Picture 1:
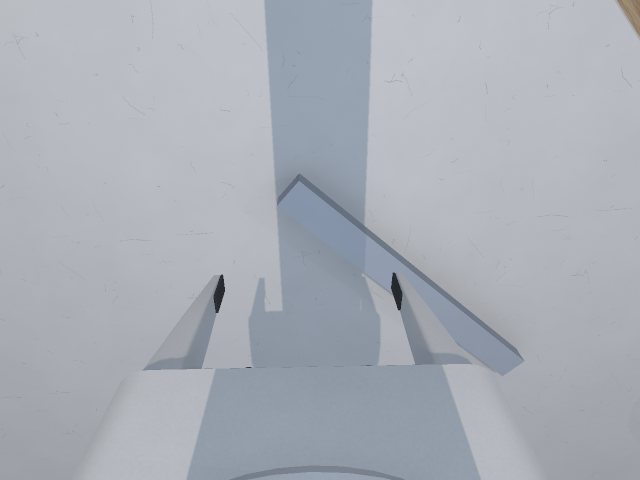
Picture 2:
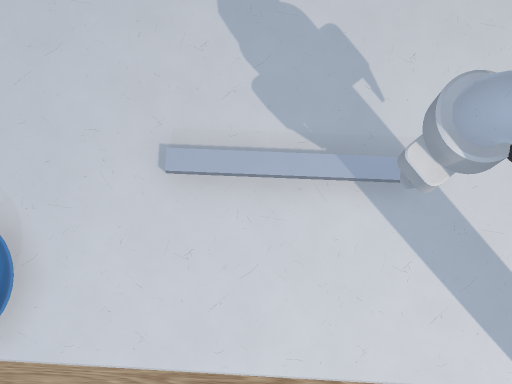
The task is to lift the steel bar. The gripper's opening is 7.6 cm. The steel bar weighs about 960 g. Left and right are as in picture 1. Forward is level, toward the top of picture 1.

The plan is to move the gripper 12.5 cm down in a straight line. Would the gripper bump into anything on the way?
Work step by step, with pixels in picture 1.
Path of the gripper's tip: (308, 281) to (307, 184)
Height above the table: 14.0 cm to 1.5 cm
Nothing is in the way.
Answer: No
